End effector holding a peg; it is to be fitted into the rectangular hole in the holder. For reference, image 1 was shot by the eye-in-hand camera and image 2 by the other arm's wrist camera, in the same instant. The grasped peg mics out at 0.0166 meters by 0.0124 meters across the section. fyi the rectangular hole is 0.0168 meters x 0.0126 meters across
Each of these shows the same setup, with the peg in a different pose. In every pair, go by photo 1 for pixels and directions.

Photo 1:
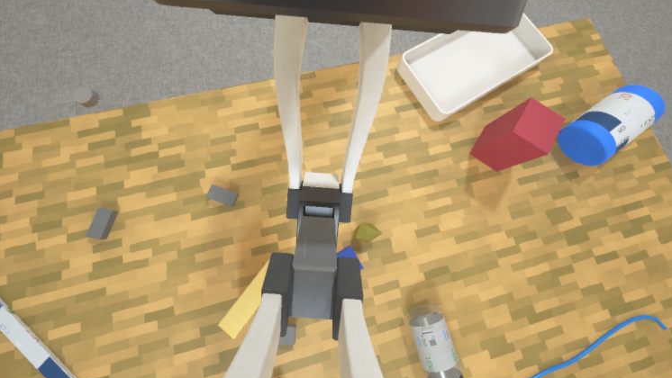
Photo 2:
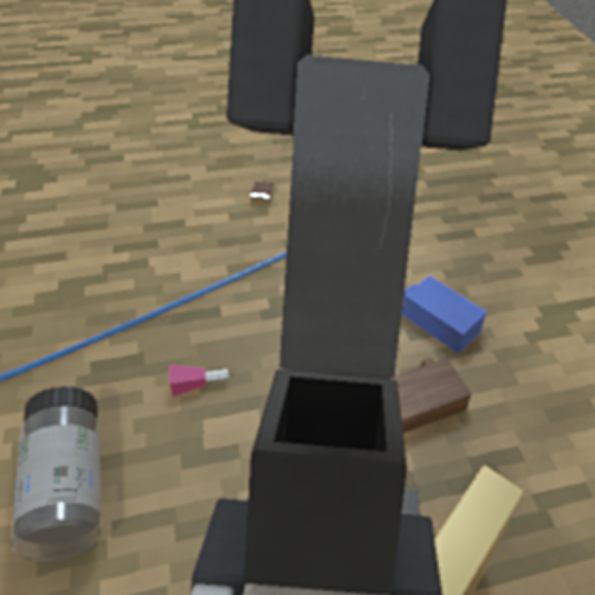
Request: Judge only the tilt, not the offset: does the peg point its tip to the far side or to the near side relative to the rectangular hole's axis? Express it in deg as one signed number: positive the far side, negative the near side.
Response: 0
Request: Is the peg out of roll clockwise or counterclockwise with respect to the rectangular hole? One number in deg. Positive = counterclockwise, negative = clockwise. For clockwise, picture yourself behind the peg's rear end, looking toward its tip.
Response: 0
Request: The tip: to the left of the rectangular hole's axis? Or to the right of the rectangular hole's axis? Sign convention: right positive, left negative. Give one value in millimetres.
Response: 0.0
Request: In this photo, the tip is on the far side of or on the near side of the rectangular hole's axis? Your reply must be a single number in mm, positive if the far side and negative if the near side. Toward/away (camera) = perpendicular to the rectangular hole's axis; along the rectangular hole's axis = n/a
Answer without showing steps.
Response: 0.0
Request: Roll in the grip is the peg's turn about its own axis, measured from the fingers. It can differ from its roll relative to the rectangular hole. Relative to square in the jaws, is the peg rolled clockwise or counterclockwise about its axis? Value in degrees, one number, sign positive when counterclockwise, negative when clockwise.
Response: 0
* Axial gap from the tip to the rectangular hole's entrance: 8.3 mm

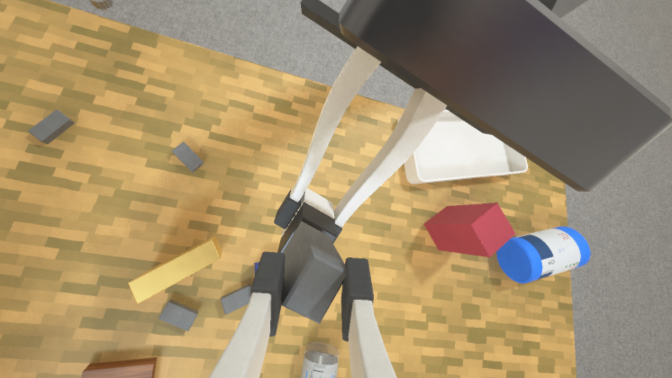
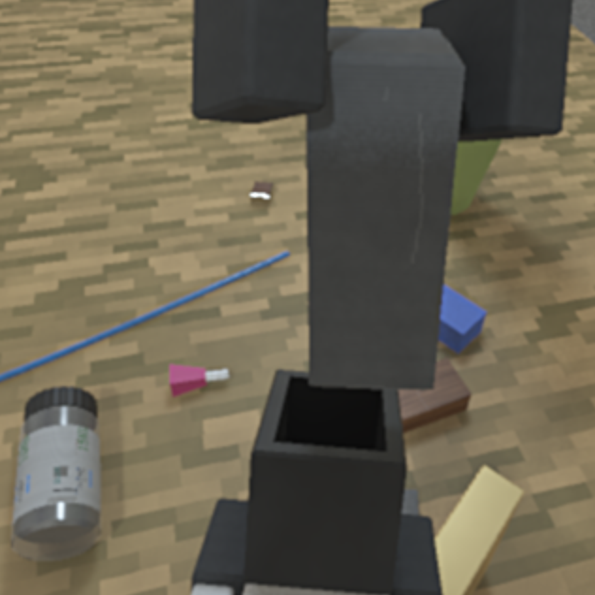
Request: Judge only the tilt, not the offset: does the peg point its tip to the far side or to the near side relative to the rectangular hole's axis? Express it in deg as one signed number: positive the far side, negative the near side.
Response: 9
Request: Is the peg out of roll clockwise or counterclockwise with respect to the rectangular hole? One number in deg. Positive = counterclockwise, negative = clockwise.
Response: 0
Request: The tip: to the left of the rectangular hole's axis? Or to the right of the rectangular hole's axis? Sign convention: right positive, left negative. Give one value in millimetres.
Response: -1.1
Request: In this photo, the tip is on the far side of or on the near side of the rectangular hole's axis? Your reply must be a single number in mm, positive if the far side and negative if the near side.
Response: -5.8
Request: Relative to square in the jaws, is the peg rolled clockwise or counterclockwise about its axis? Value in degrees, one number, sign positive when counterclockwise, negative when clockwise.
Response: -27
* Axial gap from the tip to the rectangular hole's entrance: 10.8 mm

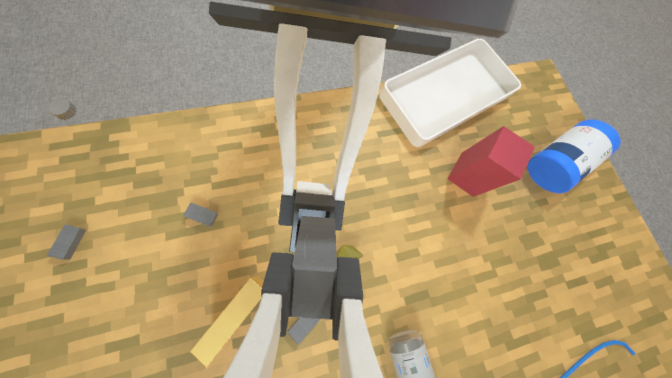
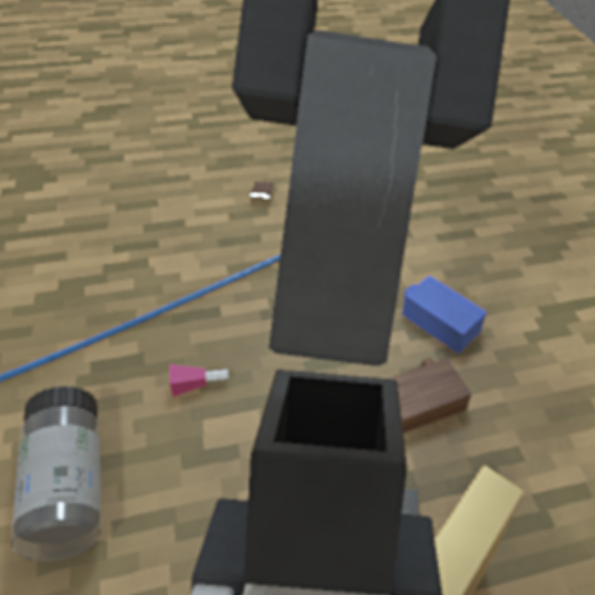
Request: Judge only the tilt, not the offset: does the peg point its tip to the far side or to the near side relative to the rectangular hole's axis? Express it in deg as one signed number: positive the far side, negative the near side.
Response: -5
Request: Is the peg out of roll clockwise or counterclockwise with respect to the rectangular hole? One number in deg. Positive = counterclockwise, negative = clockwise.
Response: 3
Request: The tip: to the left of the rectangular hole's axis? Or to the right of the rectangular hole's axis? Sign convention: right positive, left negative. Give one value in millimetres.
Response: 1.8
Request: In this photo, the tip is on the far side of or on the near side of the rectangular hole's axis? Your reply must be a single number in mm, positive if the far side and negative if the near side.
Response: -1.3
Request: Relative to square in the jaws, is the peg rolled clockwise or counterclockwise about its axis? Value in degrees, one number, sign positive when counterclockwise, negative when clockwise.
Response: 0
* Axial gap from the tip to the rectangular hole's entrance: 9.9 mm
